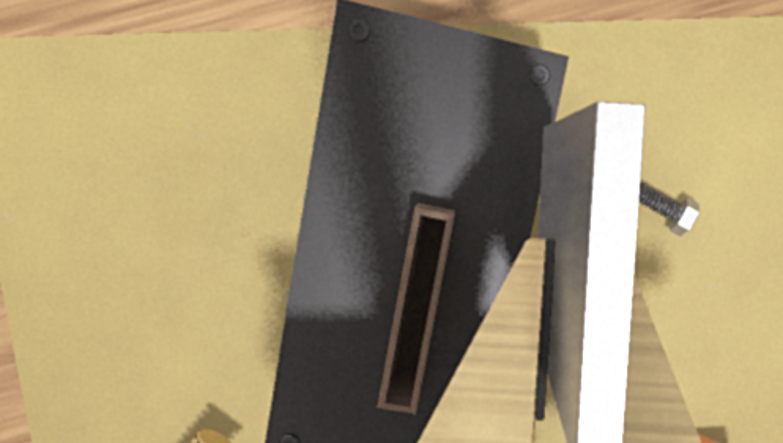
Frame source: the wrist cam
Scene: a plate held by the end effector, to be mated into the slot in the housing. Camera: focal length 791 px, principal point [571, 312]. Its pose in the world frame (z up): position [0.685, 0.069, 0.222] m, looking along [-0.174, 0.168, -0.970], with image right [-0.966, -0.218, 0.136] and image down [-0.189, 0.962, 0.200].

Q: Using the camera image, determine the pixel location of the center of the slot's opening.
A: [415, 313]
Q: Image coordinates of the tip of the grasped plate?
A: [550, 229]
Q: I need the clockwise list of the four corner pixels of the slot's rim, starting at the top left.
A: [420, 214], [446, 220], [410, 407], [384, 403]
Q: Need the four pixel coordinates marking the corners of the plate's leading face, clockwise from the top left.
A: [543, 127], [568, 128], [557, 326], [534, 325]
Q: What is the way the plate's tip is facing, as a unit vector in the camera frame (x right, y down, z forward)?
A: [-0.10, -0.19, 0.98]
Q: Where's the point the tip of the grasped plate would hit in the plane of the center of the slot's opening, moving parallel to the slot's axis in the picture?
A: [548, 227]
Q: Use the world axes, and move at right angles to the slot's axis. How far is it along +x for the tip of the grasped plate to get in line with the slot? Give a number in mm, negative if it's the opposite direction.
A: 24
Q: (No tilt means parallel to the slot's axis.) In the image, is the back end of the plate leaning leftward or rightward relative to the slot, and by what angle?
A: Leftward, 2°
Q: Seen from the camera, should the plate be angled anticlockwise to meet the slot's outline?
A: No
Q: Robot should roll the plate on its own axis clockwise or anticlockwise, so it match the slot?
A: clockwise
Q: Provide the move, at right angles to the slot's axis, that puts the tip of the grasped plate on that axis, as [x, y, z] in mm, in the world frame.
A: [24.1, 23.9, 0.0]
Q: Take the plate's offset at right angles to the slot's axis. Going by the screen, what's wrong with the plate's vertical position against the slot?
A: It's high
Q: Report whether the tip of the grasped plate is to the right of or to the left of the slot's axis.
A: Right
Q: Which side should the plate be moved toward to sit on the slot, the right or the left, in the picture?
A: left
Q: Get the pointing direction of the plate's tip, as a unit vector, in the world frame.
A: [-0.03, 0.00, -1.00]
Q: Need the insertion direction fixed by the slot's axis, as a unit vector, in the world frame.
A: [0.00, 0.00, -1.00]
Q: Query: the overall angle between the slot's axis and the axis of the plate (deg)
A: 2
